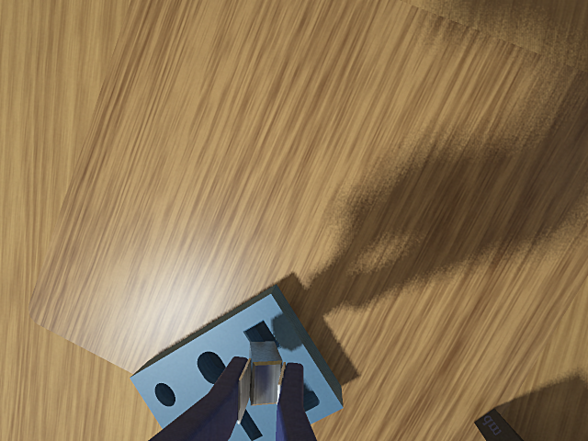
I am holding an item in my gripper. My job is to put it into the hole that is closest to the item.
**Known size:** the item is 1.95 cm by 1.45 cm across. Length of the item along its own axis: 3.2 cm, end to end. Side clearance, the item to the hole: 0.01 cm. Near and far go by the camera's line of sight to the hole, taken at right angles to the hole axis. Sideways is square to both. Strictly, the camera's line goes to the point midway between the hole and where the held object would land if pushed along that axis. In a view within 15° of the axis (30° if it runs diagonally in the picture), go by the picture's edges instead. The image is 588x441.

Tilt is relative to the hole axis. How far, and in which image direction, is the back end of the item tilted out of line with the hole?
13° to the right
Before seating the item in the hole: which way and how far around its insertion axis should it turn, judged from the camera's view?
counterclockwise 35°
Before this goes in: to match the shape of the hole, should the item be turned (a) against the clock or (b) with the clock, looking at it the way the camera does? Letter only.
a
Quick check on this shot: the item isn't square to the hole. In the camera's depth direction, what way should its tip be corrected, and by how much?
Toward the camera, 17°
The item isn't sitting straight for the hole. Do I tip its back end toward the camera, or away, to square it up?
Away
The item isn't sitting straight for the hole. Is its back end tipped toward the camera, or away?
Toward
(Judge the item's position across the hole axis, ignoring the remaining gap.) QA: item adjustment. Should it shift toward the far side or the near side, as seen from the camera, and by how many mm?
Near side, 2.5 mm
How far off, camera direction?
2.5 mm too far from the camera.
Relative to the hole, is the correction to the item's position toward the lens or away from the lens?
Toward the lens
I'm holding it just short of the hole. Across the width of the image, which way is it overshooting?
To the right.
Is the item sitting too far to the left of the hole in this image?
No
